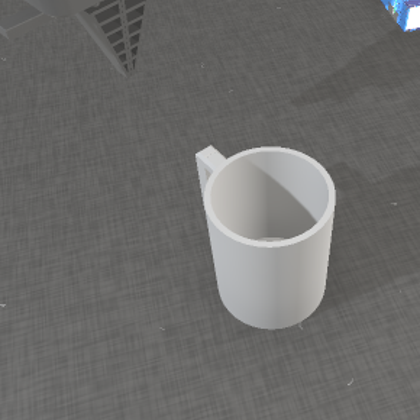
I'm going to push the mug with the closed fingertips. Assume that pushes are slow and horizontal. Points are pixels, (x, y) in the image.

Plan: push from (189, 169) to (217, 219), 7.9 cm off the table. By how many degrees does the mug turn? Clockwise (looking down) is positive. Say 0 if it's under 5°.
-28
